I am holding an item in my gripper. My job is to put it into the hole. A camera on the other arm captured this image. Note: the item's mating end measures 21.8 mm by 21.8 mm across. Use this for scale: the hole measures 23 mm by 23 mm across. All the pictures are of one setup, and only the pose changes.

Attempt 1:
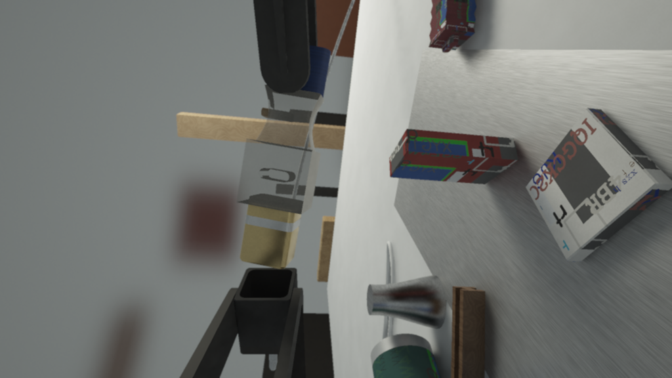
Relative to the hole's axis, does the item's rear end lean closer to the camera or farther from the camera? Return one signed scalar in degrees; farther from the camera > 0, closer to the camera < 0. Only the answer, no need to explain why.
+14.2
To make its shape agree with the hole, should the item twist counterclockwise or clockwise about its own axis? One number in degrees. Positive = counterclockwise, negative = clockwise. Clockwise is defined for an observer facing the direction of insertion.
+6.4
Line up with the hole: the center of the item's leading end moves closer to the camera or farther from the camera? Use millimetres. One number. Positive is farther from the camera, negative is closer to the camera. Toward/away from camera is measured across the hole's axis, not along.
+1.7
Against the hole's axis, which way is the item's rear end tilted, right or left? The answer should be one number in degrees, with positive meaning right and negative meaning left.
+13.7
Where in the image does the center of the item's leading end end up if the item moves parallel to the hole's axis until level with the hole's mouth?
(269, 284)
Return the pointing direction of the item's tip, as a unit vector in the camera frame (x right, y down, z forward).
[-0.17, 0.98, 0.07]

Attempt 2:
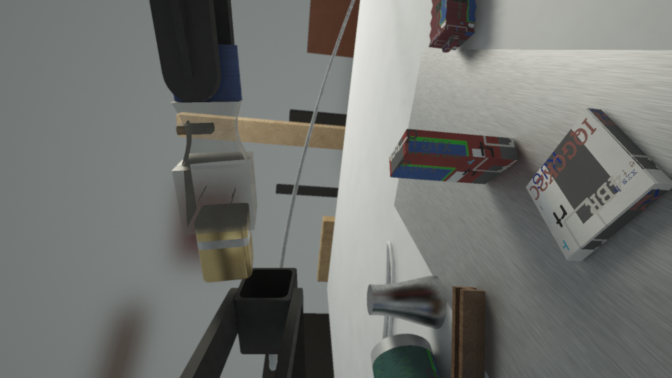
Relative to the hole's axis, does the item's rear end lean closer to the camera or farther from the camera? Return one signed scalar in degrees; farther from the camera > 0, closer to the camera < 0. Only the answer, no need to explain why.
+0.7
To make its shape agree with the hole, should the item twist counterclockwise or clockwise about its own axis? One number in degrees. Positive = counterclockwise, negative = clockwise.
-10.1
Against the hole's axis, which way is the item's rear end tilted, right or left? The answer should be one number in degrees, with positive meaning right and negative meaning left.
+0.2
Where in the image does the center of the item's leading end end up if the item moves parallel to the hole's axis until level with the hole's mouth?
(232, 283)
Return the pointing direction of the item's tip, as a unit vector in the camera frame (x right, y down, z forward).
[0.00, 0.94, 0.34]
